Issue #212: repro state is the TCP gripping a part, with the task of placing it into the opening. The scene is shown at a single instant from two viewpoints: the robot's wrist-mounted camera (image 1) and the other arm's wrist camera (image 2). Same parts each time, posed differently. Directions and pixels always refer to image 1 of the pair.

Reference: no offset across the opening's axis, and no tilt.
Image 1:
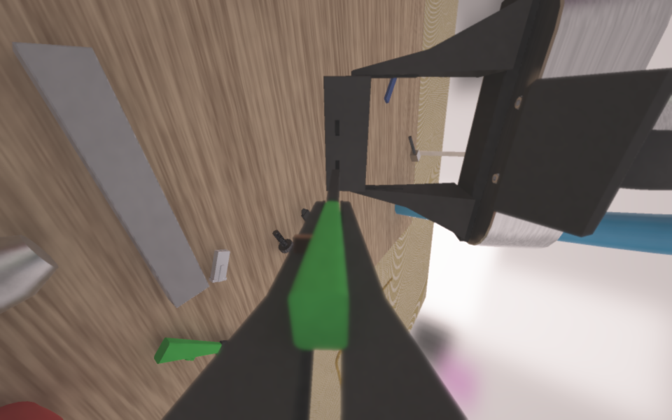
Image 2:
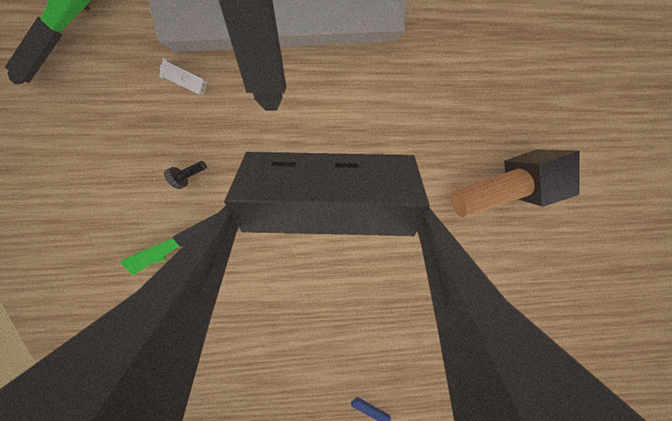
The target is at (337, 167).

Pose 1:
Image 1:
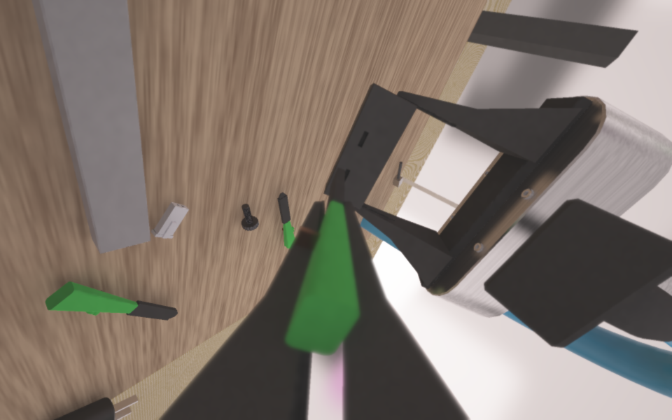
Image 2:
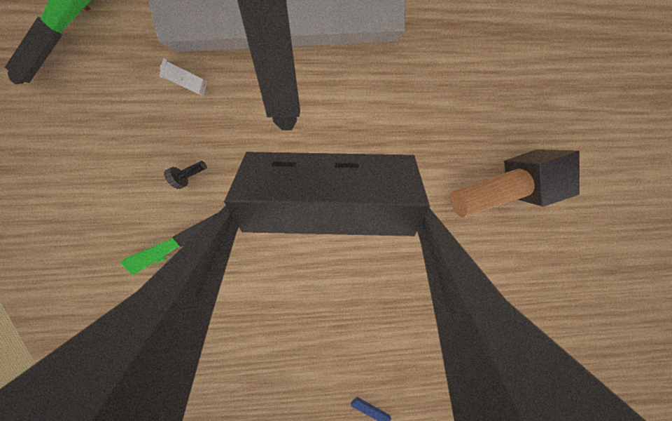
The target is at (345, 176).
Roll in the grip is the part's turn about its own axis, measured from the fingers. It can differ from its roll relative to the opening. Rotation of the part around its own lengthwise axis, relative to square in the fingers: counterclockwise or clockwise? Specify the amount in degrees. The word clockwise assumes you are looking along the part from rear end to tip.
Clockwise, 22 degrees

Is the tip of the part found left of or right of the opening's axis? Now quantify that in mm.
Left, 4 mm

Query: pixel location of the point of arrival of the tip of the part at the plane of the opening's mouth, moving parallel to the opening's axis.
(338, 169)

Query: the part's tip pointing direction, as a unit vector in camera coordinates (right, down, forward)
[0.04, -0.45, 0.89]

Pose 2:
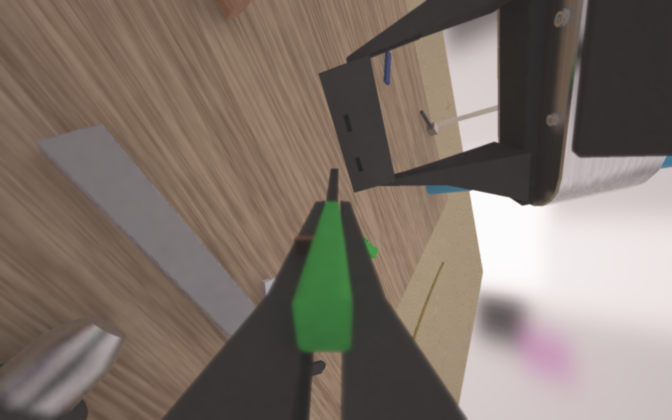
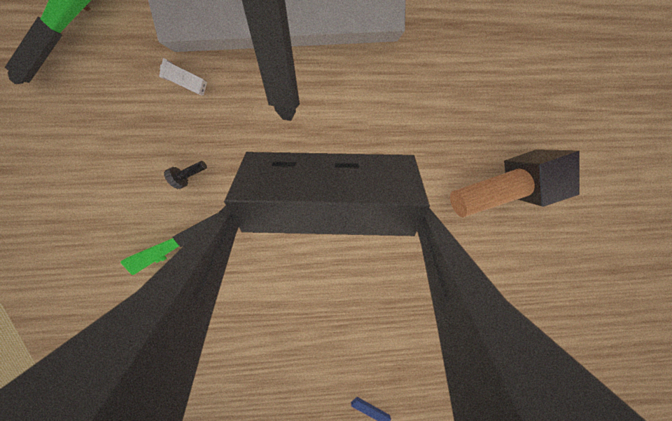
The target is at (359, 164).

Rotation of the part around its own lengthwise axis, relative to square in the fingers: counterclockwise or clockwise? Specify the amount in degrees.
0 degrees

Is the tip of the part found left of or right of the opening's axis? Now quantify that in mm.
Left, 12 mm

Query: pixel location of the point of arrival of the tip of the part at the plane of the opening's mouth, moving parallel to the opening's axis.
(335, 170)

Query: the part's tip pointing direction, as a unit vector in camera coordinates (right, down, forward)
[0.01, -0.45, 0.89]
